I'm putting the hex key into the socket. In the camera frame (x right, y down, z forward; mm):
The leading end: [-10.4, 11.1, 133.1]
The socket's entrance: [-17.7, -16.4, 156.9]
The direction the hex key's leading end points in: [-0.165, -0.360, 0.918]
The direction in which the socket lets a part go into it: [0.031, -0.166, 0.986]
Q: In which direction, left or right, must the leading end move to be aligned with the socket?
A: left
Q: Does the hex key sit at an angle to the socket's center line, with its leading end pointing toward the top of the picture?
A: yes
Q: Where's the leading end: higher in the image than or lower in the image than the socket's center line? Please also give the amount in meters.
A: lower, 0.0232 m
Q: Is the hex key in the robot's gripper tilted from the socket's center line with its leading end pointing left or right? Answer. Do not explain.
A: left
